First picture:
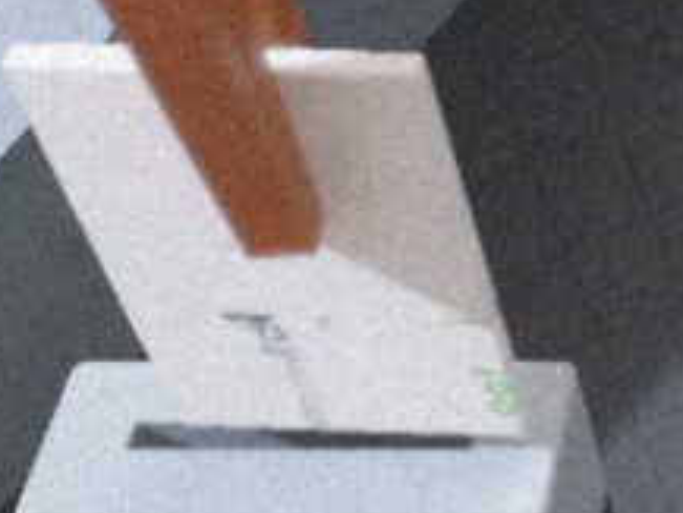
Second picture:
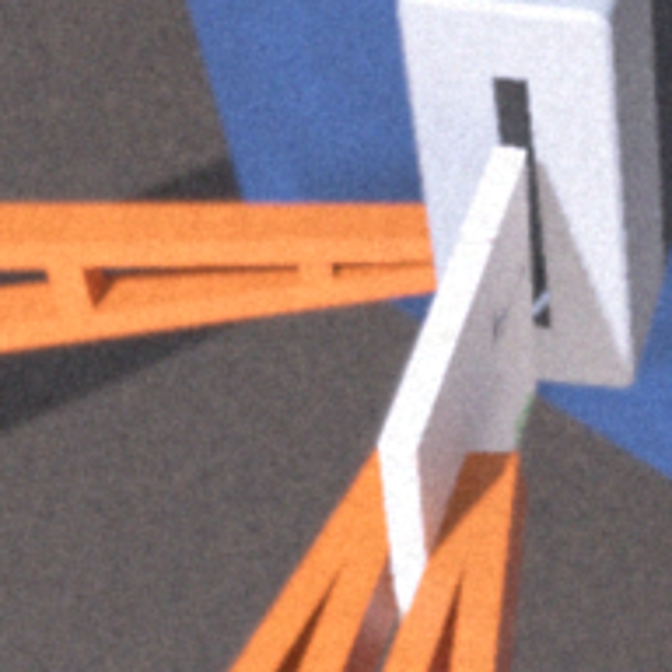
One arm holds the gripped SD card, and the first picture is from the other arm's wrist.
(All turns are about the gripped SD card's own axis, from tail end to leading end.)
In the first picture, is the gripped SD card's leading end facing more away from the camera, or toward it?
away

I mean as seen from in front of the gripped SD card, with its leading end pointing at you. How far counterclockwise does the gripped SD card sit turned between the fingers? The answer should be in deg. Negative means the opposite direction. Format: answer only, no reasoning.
8.4

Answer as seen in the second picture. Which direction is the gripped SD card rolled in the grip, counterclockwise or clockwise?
clockwise
